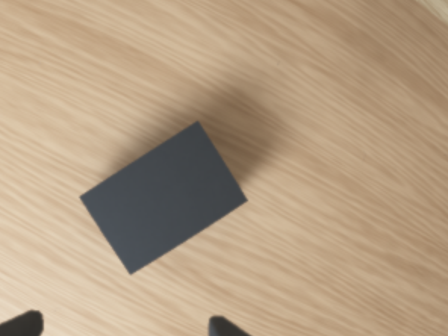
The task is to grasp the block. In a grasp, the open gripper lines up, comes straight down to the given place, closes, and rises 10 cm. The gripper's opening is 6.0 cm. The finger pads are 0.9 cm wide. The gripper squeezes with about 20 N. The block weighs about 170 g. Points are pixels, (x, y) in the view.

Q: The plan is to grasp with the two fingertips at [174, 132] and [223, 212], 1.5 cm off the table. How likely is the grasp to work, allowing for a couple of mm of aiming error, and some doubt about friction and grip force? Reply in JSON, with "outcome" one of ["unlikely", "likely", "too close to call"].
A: {"outcome": "likely"}
